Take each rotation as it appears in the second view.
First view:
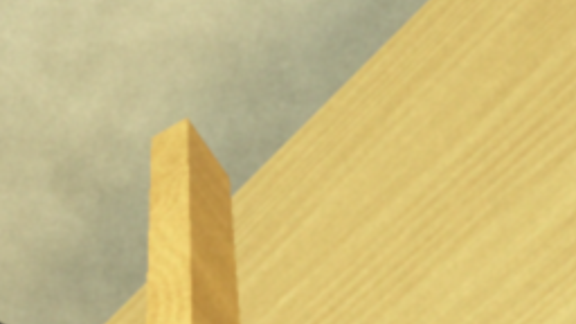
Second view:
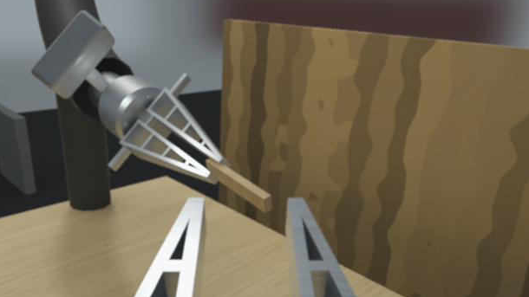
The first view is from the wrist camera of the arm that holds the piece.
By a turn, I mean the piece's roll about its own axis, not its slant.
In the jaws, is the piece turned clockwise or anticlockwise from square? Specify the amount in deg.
Clockwise, 31.7 degrees
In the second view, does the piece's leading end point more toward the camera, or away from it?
Toward
